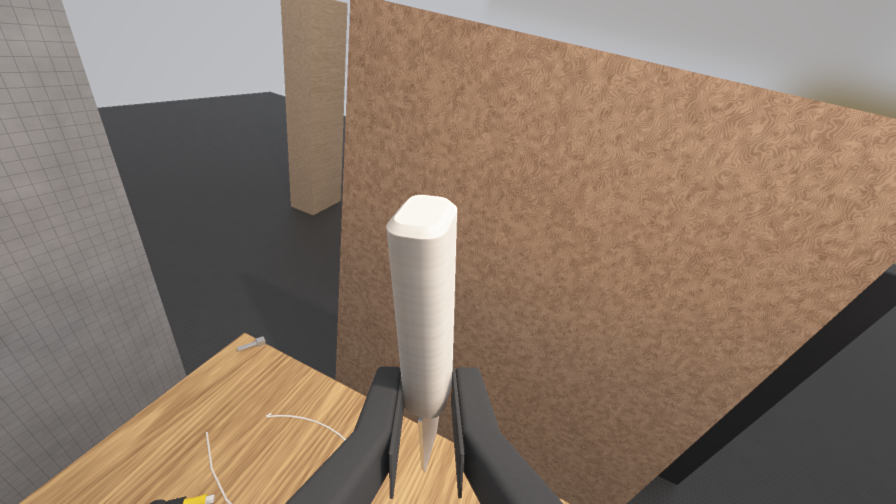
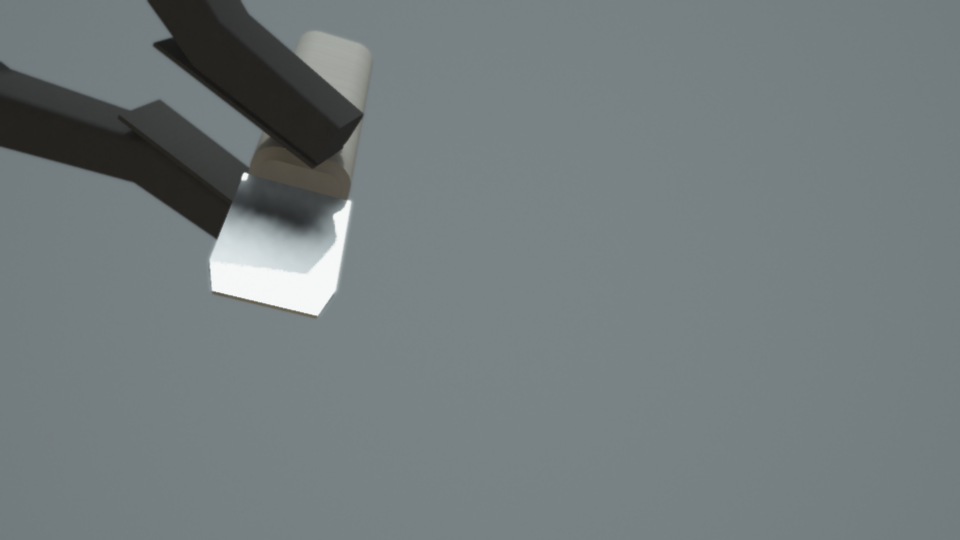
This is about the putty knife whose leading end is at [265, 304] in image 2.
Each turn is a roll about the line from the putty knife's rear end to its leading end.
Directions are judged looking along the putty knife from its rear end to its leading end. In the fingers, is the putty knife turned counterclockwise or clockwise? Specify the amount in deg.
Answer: clockwise, 15°

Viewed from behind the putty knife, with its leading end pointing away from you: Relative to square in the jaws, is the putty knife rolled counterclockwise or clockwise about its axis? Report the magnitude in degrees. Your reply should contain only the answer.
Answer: clockwise, 15°

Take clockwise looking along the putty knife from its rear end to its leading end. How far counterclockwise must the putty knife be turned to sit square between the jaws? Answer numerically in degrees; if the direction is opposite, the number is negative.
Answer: 15

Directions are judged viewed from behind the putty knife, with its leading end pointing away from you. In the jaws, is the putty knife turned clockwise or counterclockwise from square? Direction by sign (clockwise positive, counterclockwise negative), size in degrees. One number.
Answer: 15
